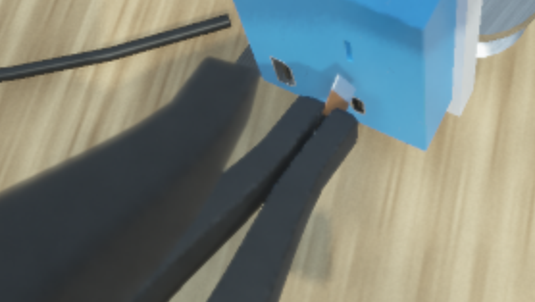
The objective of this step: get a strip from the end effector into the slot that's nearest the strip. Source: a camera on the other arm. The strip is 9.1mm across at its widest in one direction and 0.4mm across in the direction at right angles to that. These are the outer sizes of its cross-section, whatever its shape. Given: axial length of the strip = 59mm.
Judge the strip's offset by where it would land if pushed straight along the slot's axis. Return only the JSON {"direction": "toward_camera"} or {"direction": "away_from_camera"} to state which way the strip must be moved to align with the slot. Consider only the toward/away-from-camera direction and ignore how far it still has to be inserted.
{"direction": "toward_camera"}
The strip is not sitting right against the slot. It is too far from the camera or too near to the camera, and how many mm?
Too far from the camera, by 7.7 mm.
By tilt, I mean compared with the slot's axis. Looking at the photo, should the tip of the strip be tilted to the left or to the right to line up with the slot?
To the right.
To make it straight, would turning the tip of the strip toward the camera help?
No
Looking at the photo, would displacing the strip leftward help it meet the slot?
Yes
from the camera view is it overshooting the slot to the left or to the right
to the right
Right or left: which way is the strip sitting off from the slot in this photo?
right
